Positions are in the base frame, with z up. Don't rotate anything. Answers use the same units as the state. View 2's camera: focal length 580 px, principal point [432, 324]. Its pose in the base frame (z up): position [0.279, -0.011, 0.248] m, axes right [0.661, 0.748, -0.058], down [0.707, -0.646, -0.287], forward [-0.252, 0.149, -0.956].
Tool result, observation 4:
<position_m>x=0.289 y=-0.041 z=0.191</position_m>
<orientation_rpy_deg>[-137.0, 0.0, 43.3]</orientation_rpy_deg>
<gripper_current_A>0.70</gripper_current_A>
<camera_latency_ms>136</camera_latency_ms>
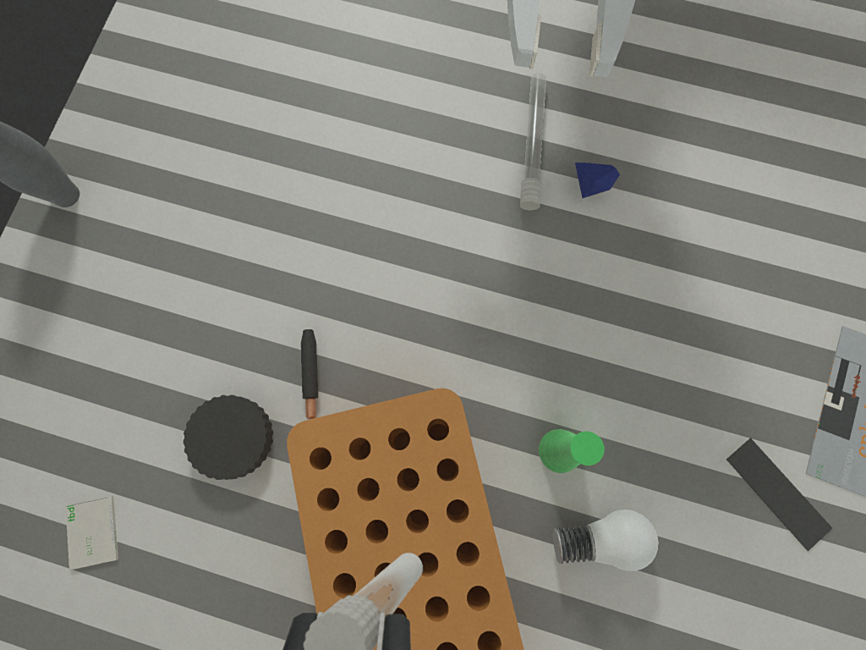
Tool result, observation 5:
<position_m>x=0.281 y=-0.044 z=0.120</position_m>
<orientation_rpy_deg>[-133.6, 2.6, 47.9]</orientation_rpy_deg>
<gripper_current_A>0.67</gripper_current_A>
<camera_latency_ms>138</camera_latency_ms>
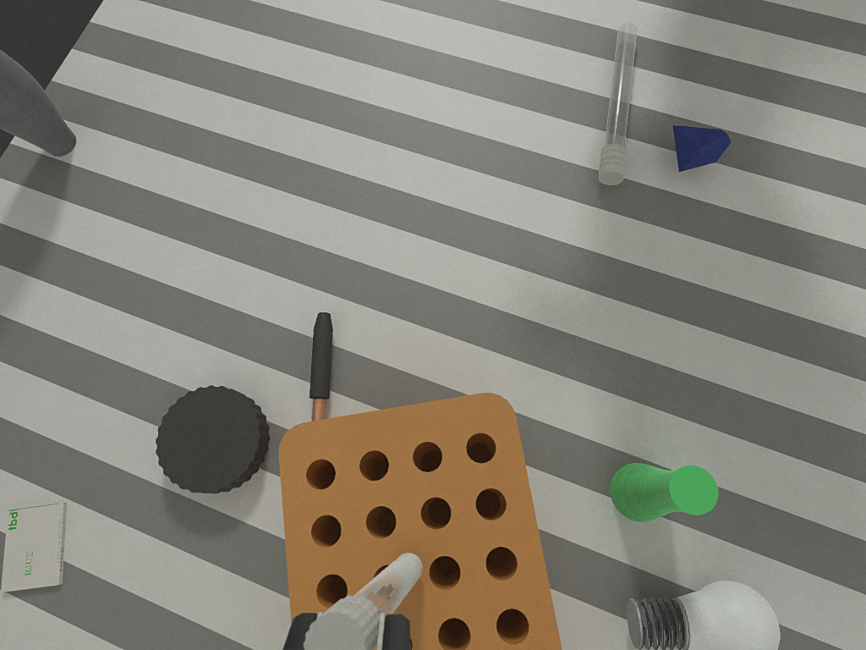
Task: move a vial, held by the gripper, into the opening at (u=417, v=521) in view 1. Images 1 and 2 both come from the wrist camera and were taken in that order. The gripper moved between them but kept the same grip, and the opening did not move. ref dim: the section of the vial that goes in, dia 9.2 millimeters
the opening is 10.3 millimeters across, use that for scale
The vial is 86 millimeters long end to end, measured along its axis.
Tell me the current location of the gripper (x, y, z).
x=0.281 y=-0.044 z=0.120
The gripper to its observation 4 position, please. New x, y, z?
x=0.289 y=-0.041 z=0.191
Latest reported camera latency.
138 ms
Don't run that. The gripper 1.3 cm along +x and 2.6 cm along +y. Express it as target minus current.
x=0.013 y=0.026 z=0.000
